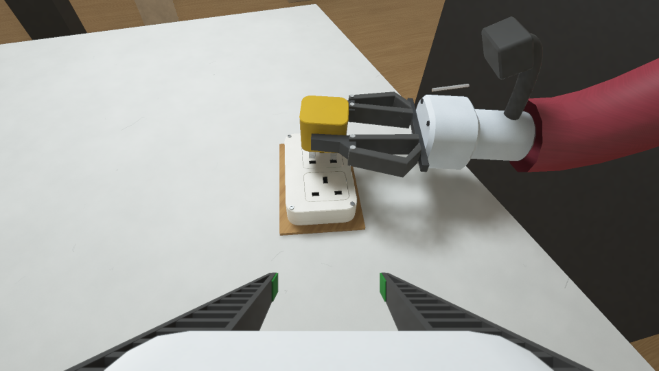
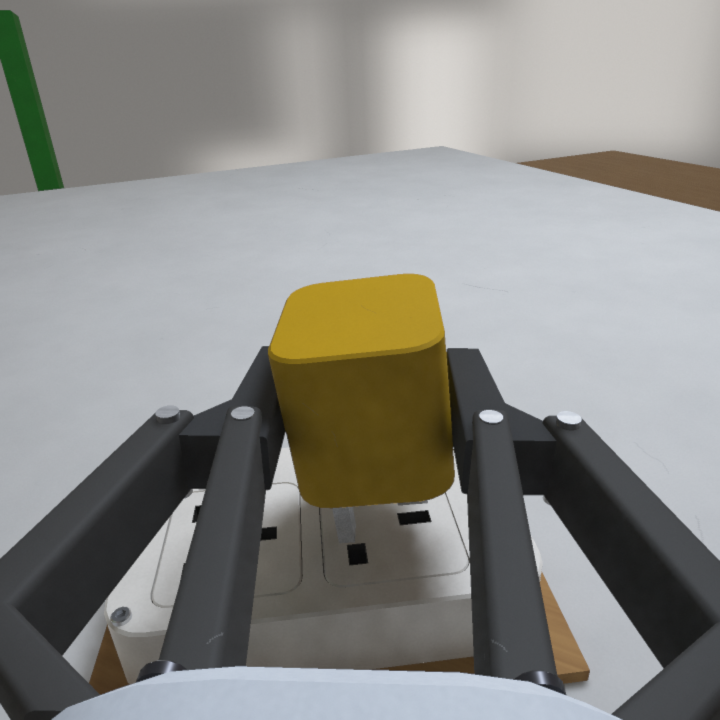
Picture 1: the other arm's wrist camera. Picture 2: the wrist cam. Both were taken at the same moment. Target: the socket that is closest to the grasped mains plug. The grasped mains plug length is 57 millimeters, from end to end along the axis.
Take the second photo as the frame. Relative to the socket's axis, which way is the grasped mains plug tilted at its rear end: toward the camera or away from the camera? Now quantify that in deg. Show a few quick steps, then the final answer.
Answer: Tip at (384, 502)
50 mm back along its center line: (360, 336)
If it were straight, that would be at (379, 335)
The difference has a component of 0.3 px toward the camera
At about 1.86 px/mm, that's 0.3 / 1.86 = 0.2 mm
Its rear end leans asin(0.2 / 50) = 0° that way
Answer: 0°
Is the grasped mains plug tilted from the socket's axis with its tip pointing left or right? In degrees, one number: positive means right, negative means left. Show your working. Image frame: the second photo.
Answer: Tip at (384, 502)
50 mm back along its center line: (360, 336)
If it were straight, that would be at (379, 335)
The difference has a component of 19.1 px left
At about 4.34 px/mm, that's 19.1 / 4.34 = 4.4 mm
Its rear end leans asin(4.4 / 50) = 5° that way, so its tip points right
Answer: 5
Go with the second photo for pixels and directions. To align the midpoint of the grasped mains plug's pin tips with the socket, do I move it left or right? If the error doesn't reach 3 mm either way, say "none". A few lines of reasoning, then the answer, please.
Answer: Tip at (384, 502), socket at (387, 520)
Gap along the axis ≈ 7.2 mm
Pushed straight in, it lands at (385, 523)
Its miss has a component of 2.0 px left
Scale that way ≈ 3.63 px/mm
Offset = 2.0 / 3.63 = 0.6 mm
Answer: none
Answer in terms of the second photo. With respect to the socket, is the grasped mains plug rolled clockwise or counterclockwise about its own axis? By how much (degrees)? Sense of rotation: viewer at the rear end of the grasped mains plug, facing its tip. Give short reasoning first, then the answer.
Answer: Across its tip, its midline runs from (342, 506) to (427, 499)
Matched to the socket, that would run from (342, 510) to (426, 495)
So it's rolled about 8° clockwise
Answer: clockwise, 8°
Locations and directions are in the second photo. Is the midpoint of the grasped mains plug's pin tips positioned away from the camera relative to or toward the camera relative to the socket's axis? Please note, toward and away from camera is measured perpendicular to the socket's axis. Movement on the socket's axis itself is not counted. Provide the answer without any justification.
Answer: toward
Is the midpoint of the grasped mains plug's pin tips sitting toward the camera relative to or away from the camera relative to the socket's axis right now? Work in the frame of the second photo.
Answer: toward
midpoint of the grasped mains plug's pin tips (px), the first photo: (323, 150)
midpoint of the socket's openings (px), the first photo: (322, 155)
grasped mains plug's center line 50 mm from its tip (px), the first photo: (324, 114)
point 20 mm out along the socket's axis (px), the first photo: (322, 141)
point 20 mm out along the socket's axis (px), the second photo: (385, 462)
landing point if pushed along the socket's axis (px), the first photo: (323, 155)
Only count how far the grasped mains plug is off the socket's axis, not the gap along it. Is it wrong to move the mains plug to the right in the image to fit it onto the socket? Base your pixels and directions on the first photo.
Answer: Yes
